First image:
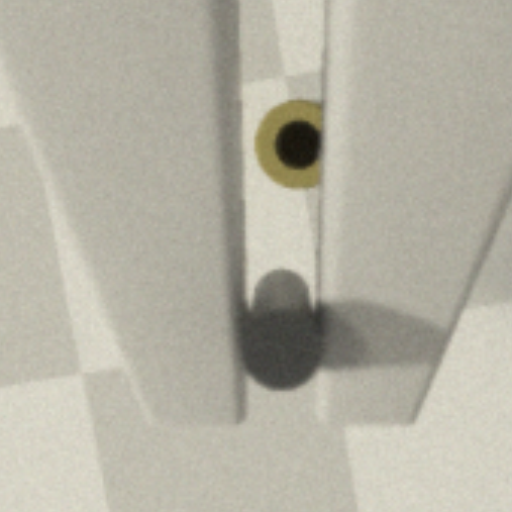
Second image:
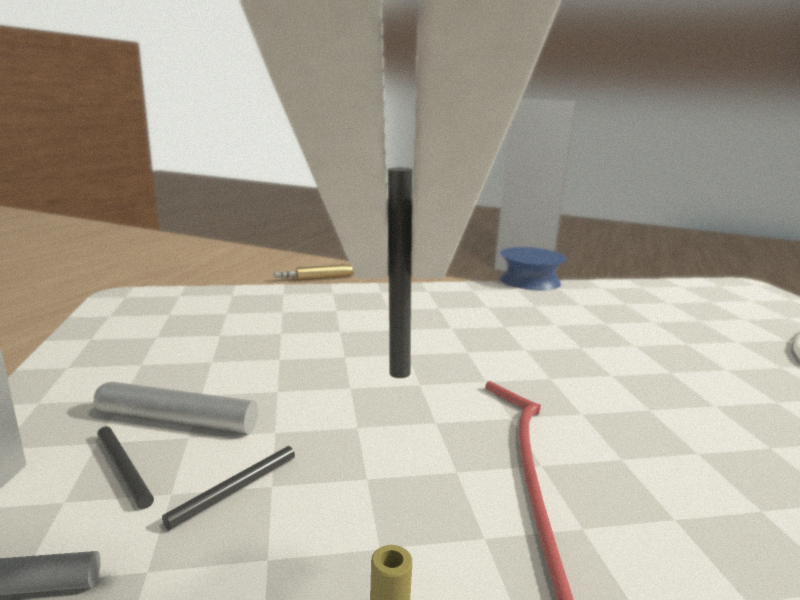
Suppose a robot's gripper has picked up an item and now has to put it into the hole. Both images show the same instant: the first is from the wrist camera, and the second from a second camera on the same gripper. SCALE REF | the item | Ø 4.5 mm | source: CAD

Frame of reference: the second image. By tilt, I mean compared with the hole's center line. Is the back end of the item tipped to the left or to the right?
left

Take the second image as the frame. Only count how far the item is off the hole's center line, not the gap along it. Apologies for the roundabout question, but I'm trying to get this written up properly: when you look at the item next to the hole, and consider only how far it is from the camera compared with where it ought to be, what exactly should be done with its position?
Move it closer to the camera

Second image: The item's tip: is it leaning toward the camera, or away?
away
